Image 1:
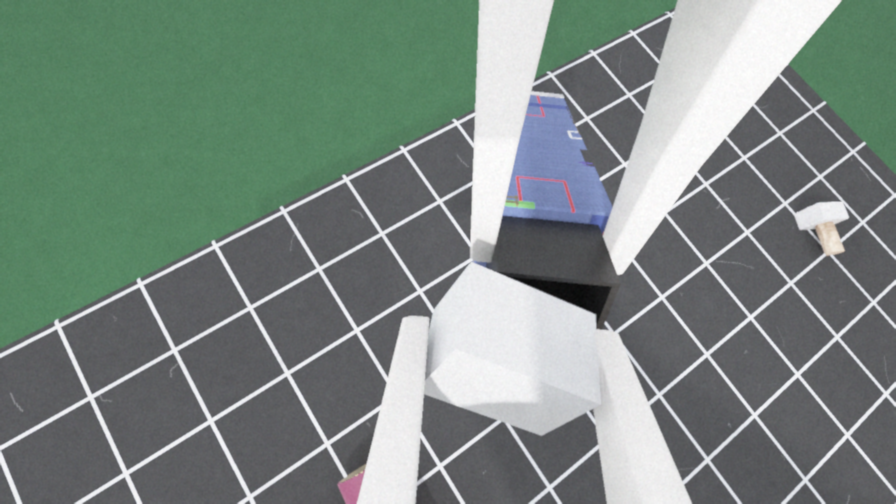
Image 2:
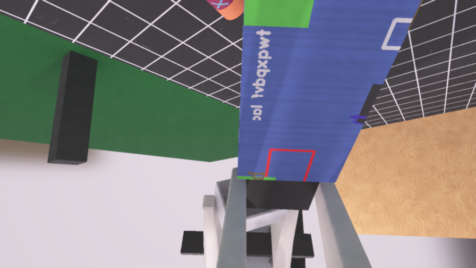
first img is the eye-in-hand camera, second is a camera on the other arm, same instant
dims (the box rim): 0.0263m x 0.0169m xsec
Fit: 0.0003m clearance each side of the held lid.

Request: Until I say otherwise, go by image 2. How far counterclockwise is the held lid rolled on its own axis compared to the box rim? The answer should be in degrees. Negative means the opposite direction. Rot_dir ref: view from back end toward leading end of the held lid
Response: -20
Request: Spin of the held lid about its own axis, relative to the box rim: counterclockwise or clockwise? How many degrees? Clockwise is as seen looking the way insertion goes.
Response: 20 degrees clockwise
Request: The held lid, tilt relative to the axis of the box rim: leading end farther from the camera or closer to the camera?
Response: Closer
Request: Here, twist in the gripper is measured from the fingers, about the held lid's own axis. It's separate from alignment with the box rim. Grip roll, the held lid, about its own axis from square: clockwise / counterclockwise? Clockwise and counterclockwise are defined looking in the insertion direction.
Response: Clockwise
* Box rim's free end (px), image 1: (550, 306)
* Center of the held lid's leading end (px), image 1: (511, 311)
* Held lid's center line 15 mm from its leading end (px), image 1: (505, 373)
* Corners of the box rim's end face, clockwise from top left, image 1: (497, 271), (621, 283), (598, 337), (487, 327)
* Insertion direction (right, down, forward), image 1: [0.05, -0.60, 0.80]
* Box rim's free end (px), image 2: (274, 191)
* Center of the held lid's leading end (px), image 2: (253, 193)
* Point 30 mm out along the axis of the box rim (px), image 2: (266, 226)
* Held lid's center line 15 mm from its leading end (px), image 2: (248, 206)
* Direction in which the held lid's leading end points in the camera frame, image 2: [0.12, -0.61, -0.79]
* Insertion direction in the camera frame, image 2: [0.03, -0.75, -0.66]
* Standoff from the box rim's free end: 0.003 m
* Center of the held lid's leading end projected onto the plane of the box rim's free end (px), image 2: (253, 190)
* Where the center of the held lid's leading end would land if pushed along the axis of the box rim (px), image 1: (510, 303)
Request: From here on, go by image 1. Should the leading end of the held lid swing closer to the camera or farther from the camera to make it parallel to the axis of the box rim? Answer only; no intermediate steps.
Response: Farther
